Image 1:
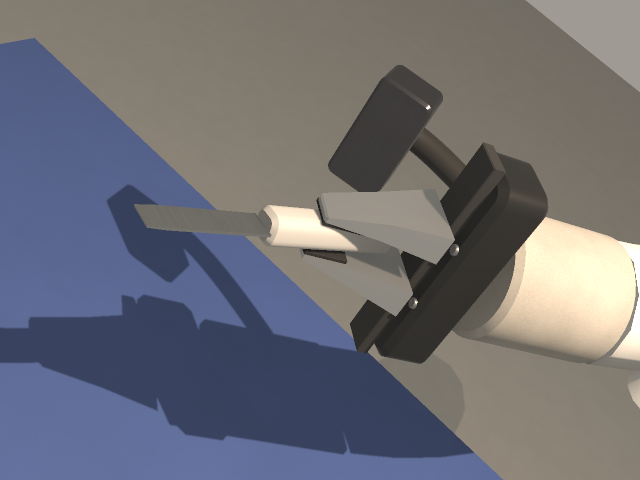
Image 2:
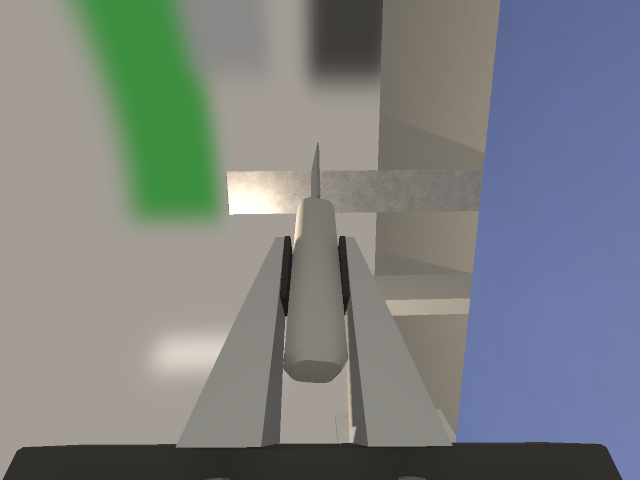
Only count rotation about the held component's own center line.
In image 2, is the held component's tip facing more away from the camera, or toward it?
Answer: away
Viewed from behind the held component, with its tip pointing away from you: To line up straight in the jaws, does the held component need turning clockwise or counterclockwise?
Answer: counterclockwise
